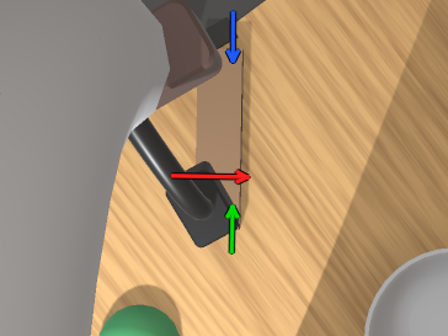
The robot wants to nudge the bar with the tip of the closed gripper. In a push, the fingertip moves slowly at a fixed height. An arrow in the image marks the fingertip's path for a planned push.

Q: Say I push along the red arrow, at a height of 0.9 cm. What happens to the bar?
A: It slides, and turns counterclockwise by about 35° (seen from above).
